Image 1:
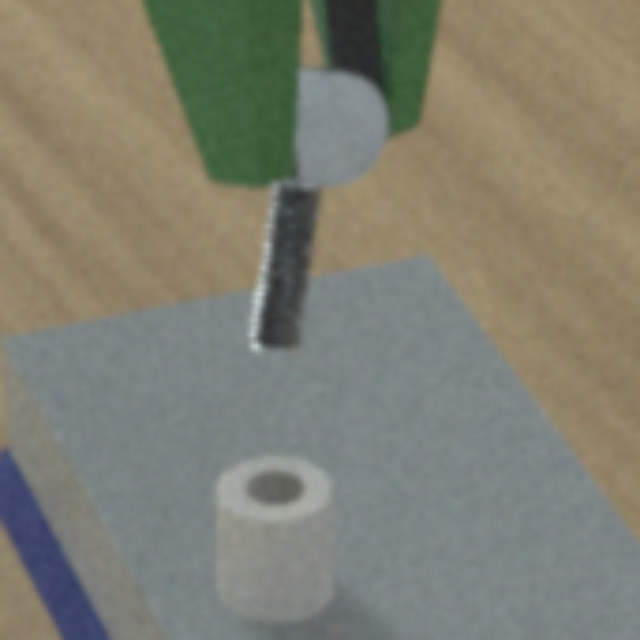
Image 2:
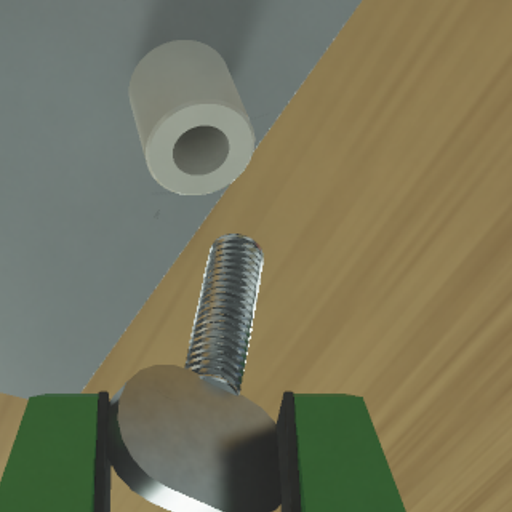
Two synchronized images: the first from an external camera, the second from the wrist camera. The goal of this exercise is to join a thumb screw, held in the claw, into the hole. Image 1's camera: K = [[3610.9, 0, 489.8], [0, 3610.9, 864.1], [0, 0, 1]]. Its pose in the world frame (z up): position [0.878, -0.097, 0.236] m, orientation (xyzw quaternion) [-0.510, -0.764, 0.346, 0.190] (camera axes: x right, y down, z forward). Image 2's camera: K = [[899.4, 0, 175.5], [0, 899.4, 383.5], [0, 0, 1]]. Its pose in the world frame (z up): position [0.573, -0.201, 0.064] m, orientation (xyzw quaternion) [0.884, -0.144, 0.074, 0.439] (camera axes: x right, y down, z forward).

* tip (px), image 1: (273, 347)
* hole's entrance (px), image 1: (275, 488)
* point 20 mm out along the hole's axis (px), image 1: (273, 344)
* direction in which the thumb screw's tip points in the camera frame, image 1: [-0.17, 0.91, 0.37]
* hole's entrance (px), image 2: (201, 151)
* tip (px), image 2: (237, 252)
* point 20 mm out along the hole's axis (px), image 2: (236, 255)
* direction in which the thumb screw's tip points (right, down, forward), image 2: [0.18, -0.78, 0.59]
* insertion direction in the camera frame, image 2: [-0.18, -0.73, 0.66]
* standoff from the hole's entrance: 19.7 mm
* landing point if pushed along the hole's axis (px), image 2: (202, 150)
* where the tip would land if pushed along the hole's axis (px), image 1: (275, 488)
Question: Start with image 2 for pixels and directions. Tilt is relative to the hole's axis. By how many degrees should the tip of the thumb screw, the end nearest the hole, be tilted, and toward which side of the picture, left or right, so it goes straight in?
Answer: 21° to the left
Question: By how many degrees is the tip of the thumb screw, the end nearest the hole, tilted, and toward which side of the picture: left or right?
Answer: 21° to the right
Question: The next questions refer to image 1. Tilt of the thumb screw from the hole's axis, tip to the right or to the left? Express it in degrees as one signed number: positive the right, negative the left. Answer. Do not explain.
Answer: -9
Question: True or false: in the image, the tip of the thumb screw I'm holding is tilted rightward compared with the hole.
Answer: False
